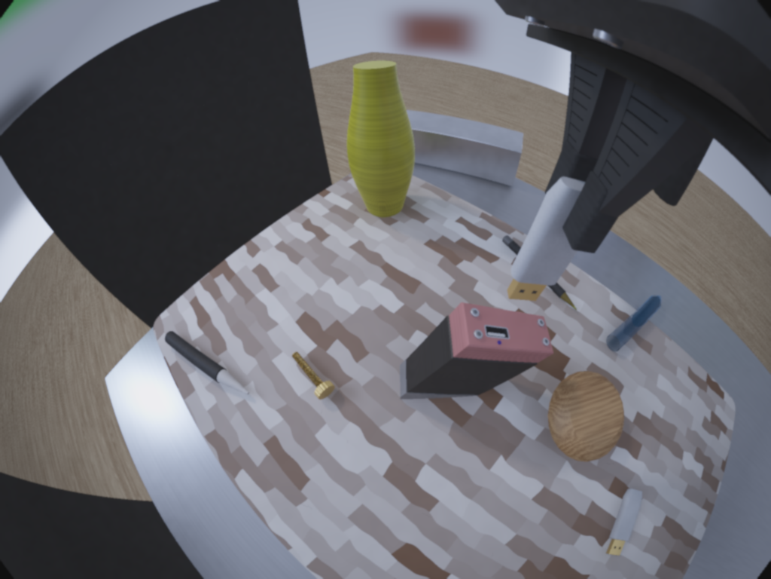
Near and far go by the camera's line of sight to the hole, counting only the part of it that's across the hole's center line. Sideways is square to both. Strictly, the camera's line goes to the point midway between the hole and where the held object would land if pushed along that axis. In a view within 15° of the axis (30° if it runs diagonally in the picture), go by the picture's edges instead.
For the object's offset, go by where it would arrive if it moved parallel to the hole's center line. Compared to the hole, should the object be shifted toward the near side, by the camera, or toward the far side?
Toward the far side, 2 mm.
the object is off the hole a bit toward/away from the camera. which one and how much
toward, 2 mm
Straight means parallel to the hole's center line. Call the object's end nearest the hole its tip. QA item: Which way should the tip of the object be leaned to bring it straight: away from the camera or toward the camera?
The tip should be leaned 11° toward the camera.
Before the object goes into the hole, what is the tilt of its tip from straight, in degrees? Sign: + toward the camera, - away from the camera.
-11°
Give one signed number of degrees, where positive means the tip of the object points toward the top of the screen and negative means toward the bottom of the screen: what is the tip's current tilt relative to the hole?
-10
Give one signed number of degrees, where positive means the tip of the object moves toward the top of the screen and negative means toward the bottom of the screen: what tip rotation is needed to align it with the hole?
10
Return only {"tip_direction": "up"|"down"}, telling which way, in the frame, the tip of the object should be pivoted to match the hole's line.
{"tip_direction": "up"}
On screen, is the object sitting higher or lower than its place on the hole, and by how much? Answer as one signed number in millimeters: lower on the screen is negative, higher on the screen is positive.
+5 mm
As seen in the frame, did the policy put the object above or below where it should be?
Above
